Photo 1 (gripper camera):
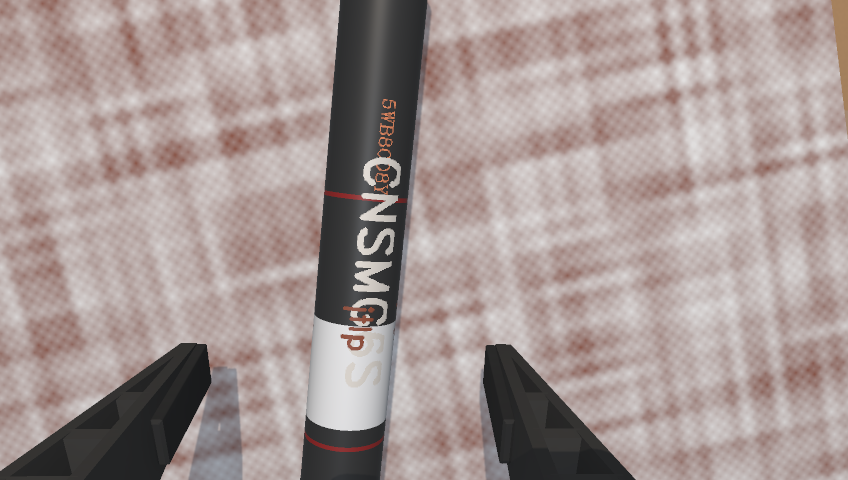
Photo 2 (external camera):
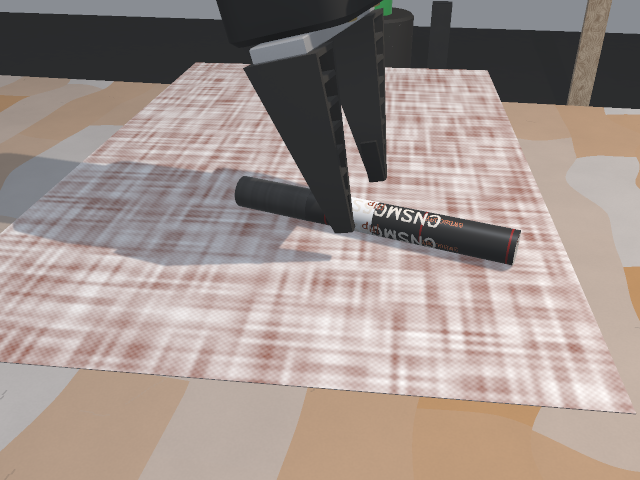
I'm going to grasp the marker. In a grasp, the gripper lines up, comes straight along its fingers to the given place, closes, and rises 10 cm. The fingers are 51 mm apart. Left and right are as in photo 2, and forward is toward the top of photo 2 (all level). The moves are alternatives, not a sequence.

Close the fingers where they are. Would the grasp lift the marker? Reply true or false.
false

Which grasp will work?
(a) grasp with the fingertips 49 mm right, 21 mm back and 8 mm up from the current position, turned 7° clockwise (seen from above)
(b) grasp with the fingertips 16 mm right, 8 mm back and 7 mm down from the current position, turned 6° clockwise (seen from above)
(b)

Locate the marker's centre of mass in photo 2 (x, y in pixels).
(367, 216)
